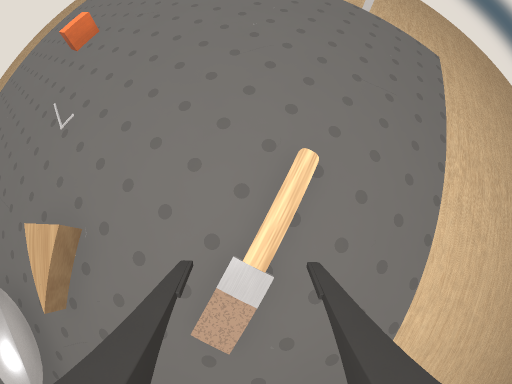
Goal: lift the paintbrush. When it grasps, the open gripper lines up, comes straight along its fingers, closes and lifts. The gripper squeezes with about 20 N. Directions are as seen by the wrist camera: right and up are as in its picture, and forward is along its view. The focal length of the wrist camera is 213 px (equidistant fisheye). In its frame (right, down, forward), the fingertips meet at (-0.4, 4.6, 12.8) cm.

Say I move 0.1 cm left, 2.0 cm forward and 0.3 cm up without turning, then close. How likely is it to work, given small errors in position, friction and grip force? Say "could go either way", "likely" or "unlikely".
could go either way
